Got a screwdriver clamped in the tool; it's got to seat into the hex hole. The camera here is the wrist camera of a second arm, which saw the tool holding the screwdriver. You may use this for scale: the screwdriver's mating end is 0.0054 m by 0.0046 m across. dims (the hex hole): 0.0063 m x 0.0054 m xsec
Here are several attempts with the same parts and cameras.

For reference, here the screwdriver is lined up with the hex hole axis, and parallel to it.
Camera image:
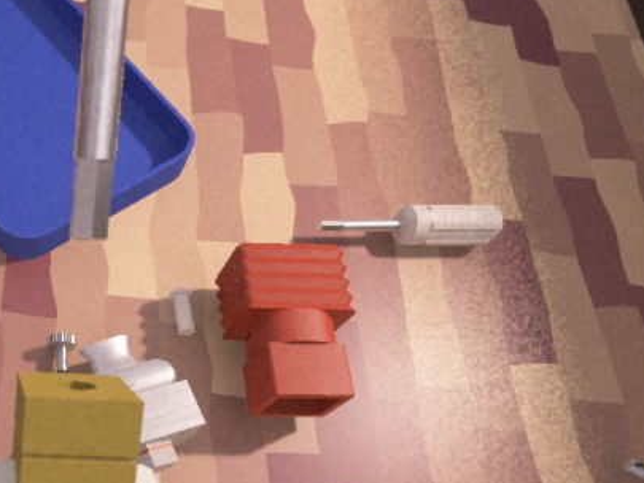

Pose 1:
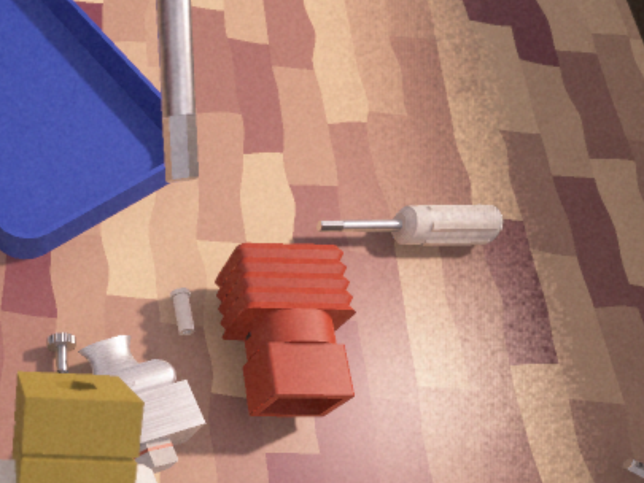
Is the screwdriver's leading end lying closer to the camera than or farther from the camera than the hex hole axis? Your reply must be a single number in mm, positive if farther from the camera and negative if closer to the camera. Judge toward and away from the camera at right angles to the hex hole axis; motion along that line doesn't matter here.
28.6

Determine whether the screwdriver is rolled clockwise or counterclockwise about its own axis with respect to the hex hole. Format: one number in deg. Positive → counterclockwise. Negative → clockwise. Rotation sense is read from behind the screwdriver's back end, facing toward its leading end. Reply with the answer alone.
7
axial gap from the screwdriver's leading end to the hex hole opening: 30.0 mm

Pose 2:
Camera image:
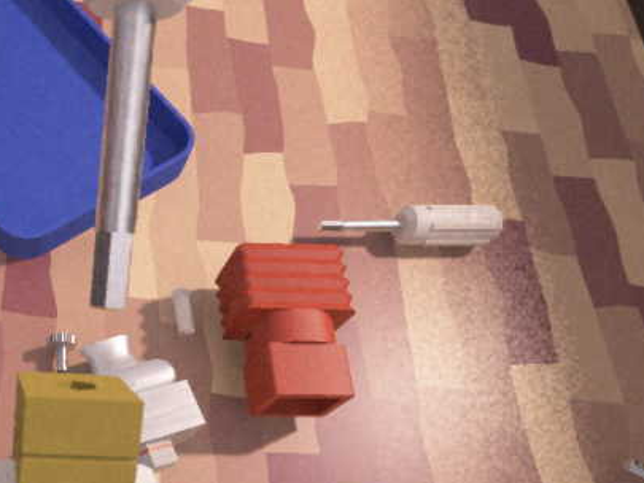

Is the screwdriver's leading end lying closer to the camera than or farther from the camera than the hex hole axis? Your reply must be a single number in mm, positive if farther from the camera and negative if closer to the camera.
0.8

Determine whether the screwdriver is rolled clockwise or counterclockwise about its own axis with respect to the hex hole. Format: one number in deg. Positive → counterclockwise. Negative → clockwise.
-20

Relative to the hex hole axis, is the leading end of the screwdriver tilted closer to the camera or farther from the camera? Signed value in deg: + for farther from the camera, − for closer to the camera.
0
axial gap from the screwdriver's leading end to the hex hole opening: 10.8 mm

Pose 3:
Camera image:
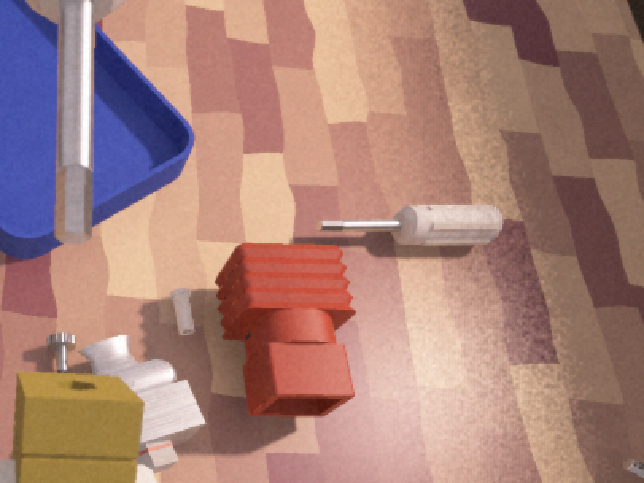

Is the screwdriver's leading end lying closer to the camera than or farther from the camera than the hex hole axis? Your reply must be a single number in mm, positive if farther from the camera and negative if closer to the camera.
7.6

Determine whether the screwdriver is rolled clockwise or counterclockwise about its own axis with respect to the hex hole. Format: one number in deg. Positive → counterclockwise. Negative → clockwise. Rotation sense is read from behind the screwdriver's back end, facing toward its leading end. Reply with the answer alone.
24

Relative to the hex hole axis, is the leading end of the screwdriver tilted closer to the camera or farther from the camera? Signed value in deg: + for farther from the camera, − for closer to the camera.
-20
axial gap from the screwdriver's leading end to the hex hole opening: 19.6 mm

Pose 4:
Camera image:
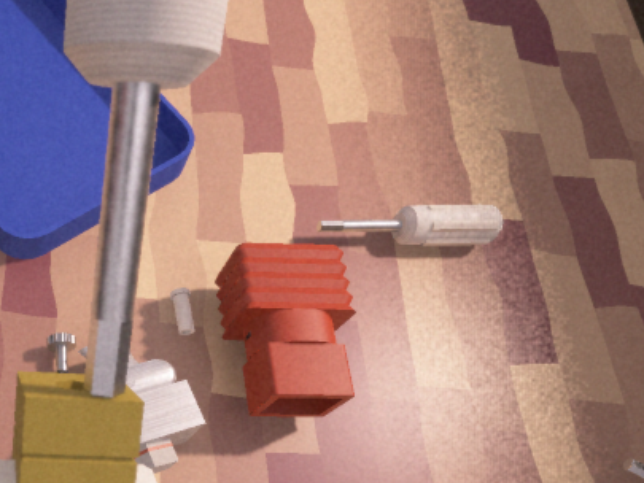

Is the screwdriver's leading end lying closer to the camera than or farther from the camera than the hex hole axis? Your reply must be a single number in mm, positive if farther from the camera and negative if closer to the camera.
-4.6

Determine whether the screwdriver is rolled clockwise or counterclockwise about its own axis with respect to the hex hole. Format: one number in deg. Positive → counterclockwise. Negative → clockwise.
13

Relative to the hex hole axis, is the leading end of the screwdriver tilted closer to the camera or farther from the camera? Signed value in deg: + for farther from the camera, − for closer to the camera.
6
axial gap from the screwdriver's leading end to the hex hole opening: 0.4 mm

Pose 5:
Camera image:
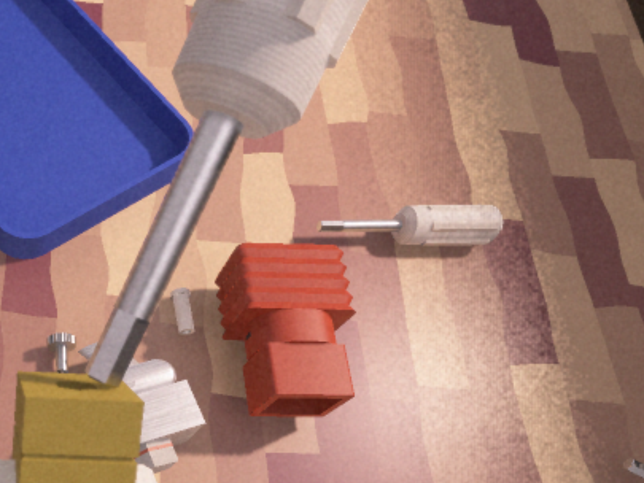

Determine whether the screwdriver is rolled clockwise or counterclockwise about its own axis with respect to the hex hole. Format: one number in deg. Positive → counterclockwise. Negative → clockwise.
0

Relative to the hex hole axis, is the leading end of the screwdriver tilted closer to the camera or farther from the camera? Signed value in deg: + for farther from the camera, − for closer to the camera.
-3
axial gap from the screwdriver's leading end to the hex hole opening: 0.8 mm

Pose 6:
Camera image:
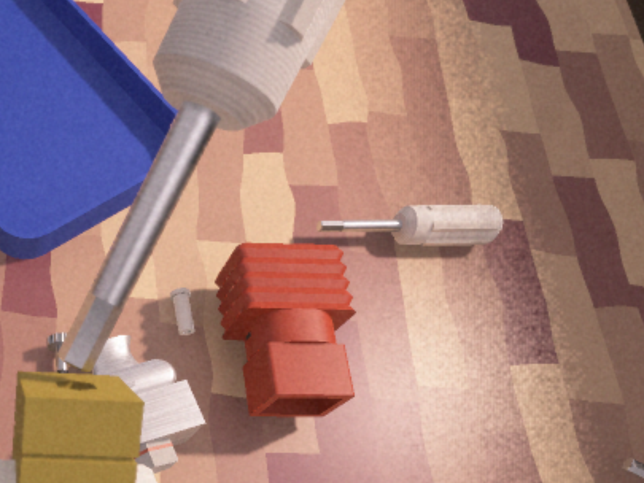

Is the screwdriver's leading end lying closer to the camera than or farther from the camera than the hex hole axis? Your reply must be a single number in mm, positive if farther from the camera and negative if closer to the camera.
2.4

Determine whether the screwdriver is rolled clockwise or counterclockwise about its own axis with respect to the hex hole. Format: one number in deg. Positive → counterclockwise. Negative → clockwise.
16
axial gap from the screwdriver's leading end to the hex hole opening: 2.4 mm

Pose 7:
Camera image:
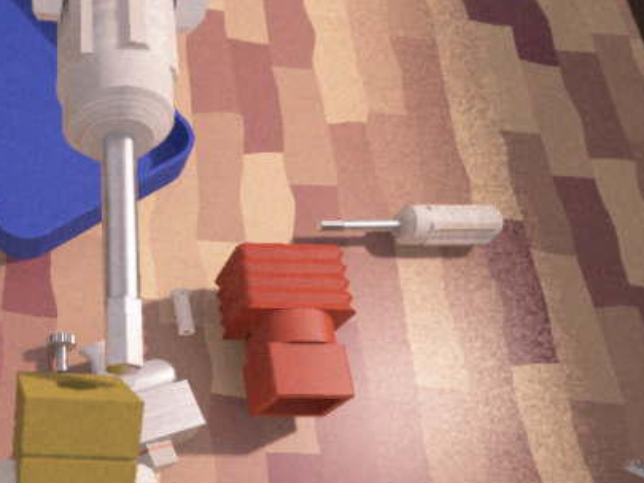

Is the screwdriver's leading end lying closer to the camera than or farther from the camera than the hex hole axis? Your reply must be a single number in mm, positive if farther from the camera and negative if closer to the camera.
1.0

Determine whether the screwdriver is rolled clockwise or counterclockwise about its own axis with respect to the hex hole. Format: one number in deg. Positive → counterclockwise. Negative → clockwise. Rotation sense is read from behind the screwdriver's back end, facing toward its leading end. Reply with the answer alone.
-1

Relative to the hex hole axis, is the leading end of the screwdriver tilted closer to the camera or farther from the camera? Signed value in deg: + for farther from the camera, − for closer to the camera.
-29
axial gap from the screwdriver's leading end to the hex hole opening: 2.4 mm
